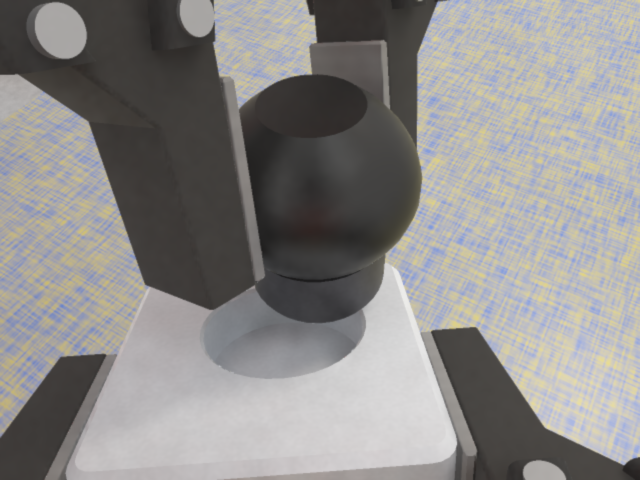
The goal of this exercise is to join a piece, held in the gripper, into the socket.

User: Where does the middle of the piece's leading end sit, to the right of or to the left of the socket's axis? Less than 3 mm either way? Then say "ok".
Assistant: right

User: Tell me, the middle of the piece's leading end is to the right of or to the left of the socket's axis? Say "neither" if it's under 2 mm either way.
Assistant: right

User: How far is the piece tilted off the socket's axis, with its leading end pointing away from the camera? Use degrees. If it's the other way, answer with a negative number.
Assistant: 21

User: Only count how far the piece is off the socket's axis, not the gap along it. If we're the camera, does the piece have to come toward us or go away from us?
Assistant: toward us

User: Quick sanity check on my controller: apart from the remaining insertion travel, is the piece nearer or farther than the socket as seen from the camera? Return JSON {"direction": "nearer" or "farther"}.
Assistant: {"direction": "farther"}
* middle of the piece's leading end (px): (318, 272)
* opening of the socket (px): (283, 324)
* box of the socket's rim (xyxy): [203, 284, 362, 376]
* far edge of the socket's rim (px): (282, 284)
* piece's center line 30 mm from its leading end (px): (312, 141)
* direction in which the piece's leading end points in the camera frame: [0.02, 0.68, 0.73]
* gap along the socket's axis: 4.5 mm
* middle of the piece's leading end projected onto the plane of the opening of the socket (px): (319, 293)
